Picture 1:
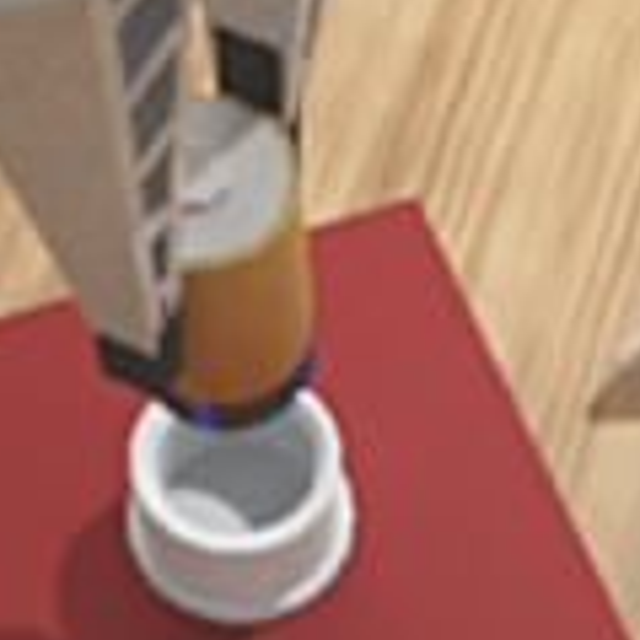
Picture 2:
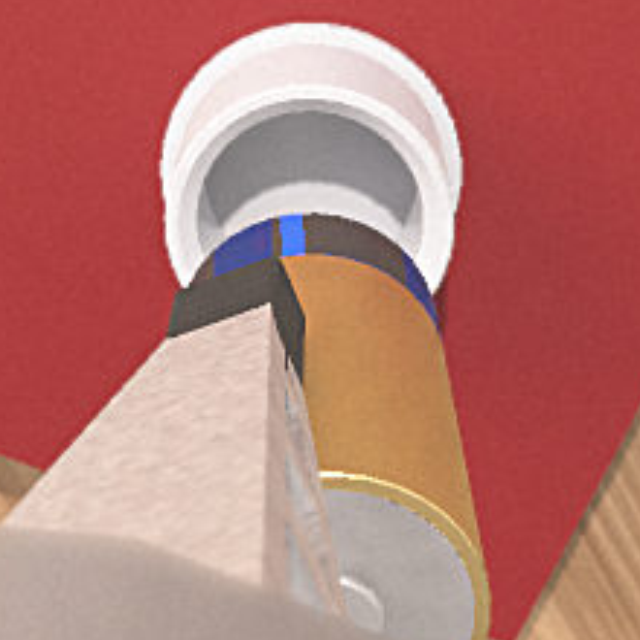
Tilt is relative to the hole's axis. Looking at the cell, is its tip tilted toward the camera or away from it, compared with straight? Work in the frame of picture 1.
away
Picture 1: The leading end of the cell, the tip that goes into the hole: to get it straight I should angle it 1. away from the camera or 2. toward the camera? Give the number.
2
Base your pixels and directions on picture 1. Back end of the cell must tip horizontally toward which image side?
Right
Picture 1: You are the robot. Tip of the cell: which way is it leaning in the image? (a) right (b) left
a
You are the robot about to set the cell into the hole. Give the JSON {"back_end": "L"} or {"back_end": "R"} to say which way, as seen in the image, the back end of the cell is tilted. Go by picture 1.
{"back_end": "L"}
